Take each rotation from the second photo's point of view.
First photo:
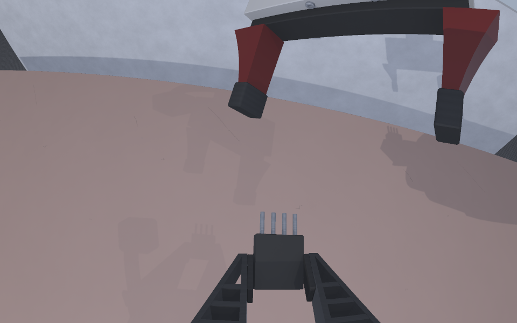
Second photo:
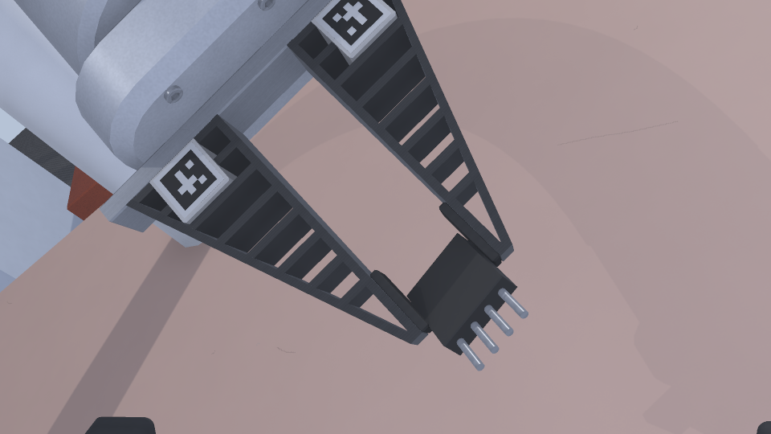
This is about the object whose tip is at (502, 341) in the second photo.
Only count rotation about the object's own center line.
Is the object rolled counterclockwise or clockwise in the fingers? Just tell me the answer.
counterclockwise
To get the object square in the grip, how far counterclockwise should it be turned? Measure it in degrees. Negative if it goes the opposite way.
-9
